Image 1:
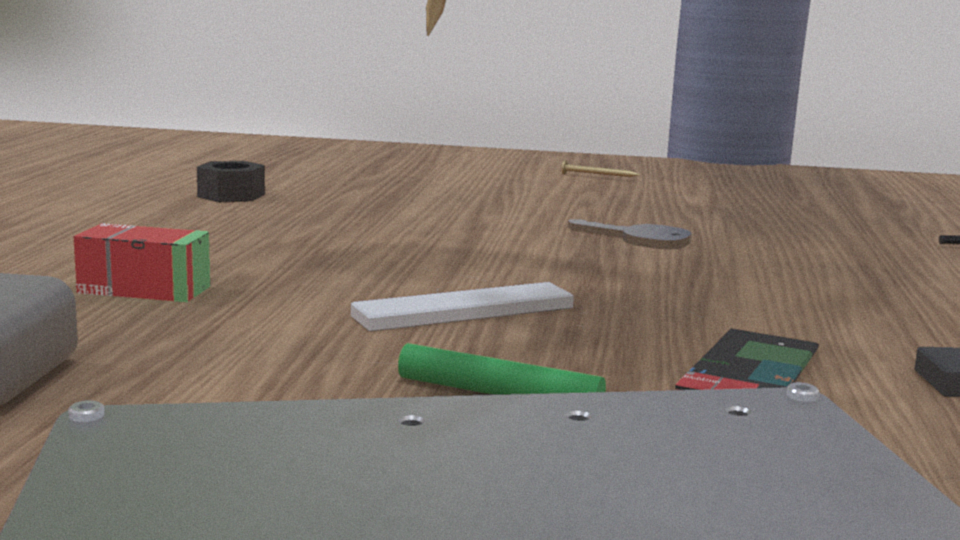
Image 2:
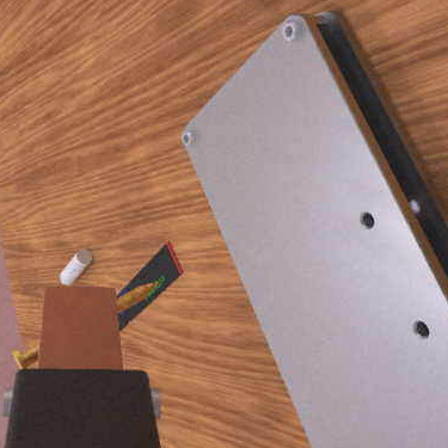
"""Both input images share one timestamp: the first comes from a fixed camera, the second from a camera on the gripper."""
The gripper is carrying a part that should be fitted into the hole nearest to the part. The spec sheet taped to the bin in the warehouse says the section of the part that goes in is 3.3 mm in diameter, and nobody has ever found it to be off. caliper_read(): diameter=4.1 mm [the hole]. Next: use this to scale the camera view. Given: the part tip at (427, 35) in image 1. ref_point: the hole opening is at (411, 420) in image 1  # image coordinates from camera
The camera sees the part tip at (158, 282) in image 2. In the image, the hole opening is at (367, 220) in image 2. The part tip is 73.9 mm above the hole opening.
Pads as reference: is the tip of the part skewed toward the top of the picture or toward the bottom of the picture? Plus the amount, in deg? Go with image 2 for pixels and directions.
Up, 18°

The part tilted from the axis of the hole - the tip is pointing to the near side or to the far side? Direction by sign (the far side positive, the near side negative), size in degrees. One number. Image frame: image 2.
-11

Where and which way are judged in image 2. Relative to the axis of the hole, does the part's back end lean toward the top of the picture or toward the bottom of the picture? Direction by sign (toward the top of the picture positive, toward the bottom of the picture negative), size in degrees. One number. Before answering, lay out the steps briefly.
Tip at (158, 282)
30 mm back along its center line: (53, 343)
If it were straight, that would be at (48, 312)
The difference has a component of 31.8 px toward the bottom of the picture
At about 4.38 px/mm, that's 31.8 / 4.38 = 7.3 mm
Its back end leans asin(7.3 / 30) = 14° that way, so its tip points toward the top of the picture
Answer: -14

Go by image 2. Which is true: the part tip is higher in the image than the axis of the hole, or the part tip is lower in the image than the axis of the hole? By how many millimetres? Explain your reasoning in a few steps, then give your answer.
Tip at (158, 282), hole at (367, 220)
Gap along the axis ≈ 73.9 mm
Pushed straight in, it lands at (370, 224)
Its miss has a component of 5.1 px toward the bottom of the picture
Scale that way ≈ 3.46 px/mm
Offset = 5.1 / 3.46 = 1.5 mm
Answer: Lower, 1.5 mm
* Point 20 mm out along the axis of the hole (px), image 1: (413, 323)
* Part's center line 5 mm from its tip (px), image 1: (434, 9)
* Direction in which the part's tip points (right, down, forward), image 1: [-0.27, 0.86, 0.43]
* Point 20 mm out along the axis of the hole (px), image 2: (316, 234)
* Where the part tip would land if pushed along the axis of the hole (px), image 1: (419, 419)
